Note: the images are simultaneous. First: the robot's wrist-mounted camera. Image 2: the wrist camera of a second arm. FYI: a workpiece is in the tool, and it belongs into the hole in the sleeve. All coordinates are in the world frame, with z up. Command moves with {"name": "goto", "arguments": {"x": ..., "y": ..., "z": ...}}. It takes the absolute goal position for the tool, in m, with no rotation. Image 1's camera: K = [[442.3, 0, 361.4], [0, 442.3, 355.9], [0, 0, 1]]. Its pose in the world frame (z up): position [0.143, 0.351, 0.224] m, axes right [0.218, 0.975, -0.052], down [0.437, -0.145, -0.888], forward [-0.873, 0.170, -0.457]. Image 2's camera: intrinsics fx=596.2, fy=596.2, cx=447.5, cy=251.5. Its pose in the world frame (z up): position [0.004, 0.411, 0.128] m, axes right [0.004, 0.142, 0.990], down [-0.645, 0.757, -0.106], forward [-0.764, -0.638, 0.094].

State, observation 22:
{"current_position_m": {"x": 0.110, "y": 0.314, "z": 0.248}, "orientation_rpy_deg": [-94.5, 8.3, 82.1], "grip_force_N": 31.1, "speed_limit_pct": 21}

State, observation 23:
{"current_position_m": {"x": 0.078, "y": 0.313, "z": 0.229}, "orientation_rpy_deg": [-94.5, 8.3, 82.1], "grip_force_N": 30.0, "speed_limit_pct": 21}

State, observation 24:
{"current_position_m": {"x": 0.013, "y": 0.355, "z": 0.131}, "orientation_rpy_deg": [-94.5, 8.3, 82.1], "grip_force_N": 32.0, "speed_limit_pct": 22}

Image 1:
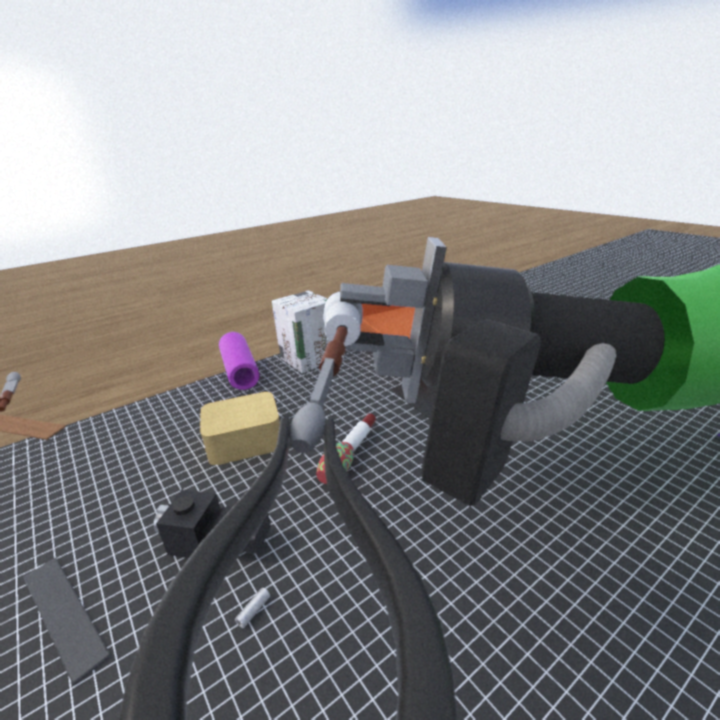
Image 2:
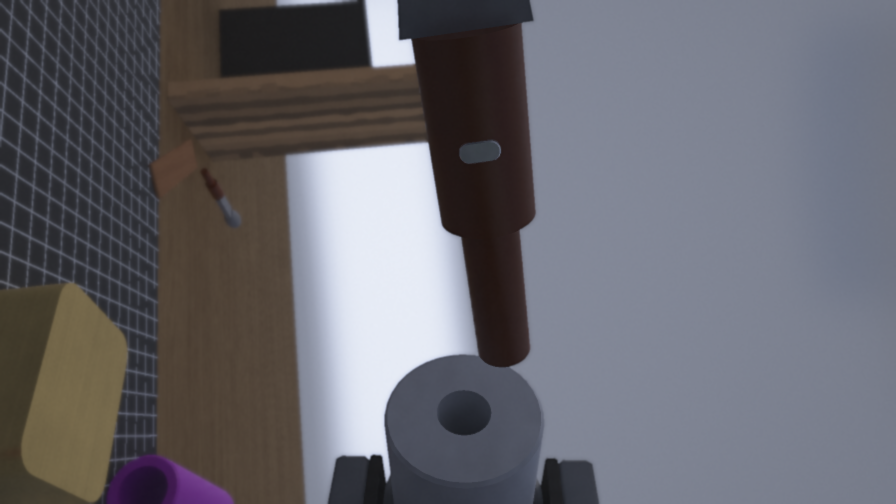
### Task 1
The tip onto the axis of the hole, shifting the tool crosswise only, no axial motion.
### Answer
{"name": "goto", "arguments": {"x": 0.013, "y": 0.354, "z": 0.127}}
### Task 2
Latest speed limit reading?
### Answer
22%
